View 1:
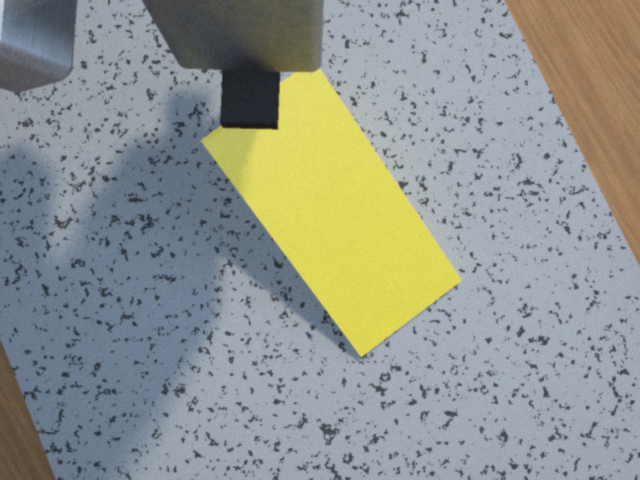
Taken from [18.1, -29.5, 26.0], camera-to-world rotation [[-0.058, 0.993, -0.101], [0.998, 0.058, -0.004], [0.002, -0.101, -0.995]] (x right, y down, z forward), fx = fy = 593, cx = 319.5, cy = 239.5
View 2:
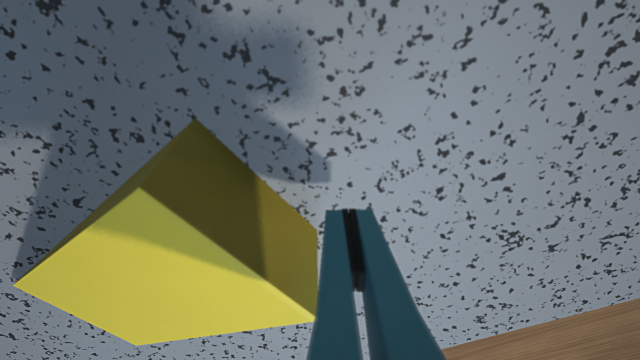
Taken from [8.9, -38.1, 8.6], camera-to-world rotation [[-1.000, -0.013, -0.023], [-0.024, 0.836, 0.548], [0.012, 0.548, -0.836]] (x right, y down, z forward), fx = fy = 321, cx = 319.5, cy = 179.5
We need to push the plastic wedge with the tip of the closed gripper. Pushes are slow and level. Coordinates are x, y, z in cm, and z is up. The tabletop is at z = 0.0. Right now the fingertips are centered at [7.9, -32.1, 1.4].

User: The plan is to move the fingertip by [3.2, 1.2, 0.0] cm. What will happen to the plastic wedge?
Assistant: It slides along with almost no turn.
